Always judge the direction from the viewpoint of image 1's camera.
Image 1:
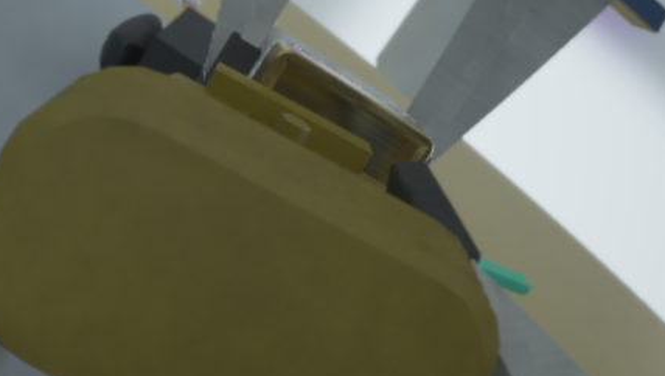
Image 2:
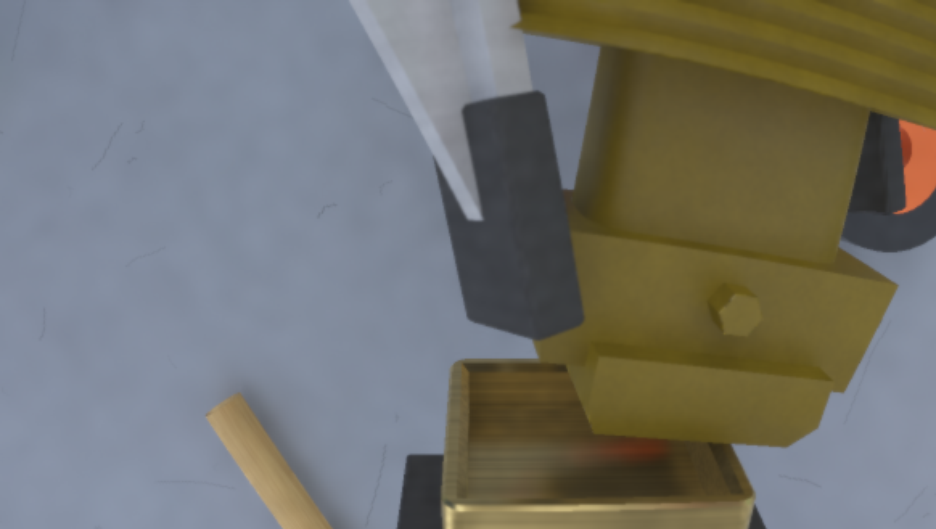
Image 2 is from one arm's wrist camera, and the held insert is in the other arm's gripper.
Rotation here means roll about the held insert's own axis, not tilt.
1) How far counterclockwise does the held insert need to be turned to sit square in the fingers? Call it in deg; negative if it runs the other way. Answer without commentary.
27
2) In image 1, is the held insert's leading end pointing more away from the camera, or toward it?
away
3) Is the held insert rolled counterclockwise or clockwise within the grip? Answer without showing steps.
clockwise
